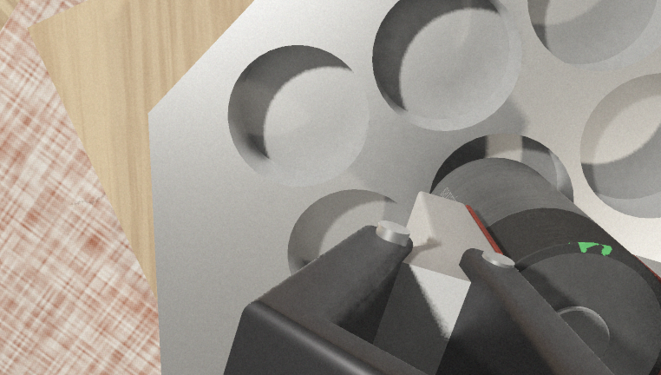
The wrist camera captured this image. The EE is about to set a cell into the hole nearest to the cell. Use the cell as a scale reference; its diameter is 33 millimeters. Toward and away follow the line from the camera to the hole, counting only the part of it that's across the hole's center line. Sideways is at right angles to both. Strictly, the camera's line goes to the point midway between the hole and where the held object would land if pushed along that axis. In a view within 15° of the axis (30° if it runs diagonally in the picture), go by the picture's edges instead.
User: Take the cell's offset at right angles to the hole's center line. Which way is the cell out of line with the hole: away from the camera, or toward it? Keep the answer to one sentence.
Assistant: It is out of line away from the camera.
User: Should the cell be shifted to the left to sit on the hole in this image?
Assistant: No
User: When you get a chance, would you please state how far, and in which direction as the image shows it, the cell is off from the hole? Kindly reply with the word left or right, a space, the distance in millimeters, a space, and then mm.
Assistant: left 4.4 mm
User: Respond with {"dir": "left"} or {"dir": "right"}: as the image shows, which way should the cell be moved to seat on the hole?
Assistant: {"dir": "right"}
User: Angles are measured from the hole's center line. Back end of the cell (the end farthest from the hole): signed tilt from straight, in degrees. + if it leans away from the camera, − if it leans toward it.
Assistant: 4°
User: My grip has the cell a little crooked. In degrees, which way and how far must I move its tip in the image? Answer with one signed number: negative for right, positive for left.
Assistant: -4°
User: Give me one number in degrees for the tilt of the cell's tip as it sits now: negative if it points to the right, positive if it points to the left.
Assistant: +4°
